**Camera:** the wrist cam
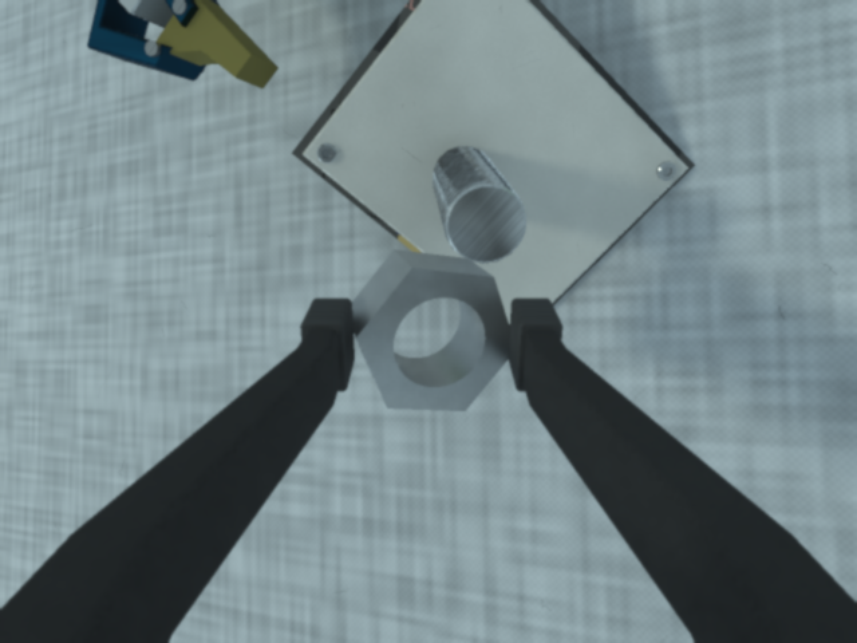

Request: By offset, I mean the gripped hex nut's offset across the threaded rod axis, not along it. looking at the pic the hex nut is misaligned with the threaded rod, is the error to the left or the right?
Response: to the left

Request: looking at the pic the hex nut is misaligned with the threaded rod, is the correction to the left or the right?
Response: to the right

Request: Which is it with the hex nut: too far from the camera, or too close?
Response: Too far from the camera, 17.3 mm.

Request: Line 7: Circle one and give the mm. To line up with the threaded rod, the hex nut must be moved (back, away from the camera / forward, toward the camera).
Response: Forward, toward the camera, 17.3 mm

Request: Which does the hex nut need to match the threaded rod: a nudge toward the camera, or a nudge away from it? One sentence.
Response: It needs a nudge toward the camera.

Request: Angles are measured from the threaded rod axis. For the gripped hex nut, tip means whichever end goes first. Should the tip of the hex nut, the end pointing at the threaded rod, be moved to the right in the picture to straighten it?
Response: Yes

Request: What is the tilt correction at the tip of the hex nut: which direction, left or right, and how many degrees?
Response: Right, 14°
